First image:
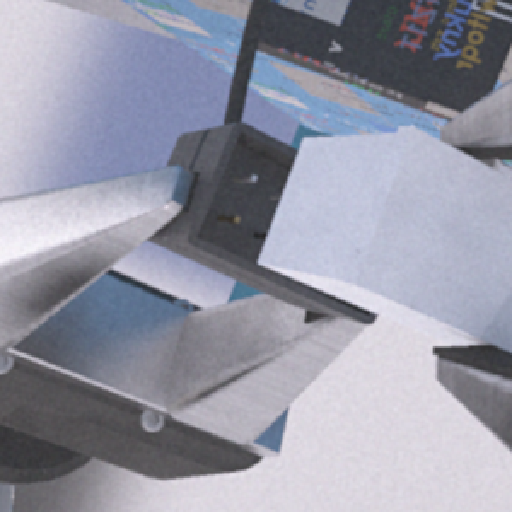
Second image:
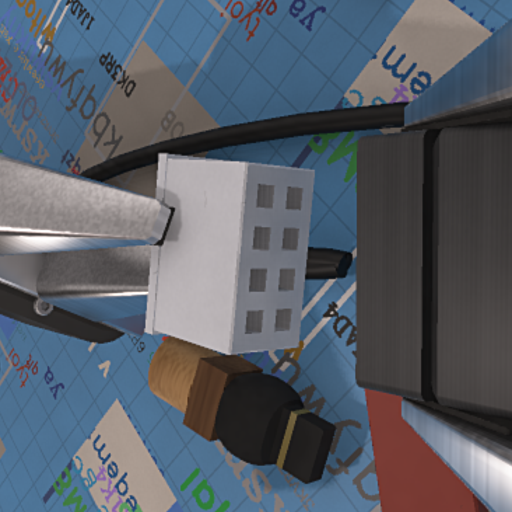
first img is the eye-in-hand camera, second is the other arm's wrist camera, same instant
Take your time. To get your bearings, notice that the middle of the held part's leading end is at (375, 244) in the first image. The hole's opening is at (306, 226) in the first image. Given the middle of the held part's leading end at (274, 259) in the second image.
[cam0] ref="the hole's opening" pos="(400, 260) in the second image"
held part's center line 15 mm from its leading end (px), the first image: (466, 256)
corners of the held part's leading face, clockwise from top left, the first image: (302, 137), (482, 227), (443, 342), (256, 262)
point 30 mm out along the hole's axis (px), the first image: (438, 234)
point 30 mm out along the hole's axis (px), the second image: (237, 251)
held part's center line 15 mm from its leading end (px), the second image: (207, 247)
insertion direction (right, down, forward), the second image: [0.63, 0.02, -0.77]
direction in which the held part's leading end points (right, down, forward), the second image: [0.63, 0.10, -0.77]
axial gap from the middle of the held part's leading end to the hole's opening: 20.0 mm
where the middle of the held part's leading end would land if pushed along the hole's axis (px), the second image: (391, 266)
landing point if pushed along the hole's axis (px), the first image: (296, 237)
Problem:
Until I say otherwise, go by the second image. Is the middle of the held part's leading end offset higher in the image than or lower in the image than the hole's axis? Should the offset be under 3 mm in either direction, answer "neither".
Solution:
neither
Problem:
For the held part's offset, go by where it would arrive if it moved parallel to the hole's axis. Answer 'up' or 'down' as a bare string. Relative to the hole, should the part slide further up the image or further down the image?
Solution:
up
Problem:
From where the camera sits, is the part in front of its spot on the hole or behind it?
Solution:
in front
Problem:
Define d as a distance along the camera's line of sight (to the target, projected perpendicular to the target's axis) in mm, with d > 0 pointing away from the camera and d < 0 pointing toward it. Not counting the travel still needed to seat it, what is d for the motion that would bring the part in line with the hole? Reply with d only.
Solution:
1.9
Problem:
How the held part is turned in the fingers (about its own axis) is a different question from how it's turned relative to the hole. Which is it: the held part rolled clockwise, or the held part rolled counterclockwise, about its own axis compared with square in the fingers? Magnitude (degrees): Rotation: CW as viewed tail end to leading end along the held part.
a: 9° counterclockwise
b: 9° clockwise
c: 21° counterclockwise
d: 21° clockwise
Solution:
d
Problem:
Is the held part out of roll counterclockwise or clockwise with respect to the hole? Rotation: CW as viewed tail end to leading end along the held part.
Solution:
counterclockwise
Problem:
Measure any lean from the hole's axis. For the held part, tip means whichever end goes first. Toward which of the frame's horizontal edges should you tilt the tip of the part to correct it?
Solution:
Toward the top edge
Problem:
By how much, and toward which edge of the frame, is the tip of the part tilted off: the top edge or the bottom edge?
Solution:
5° toward the bottom edge
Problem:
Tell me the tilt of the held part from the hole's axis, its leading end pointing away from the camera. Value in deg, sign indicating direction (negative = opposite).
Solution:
0
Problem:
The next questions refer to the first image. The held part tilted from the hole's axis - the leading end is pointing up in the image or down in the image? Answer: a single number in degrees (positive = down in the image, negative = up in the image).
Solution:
-2
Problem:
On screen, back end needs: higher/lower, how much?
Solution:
Higher, 2°
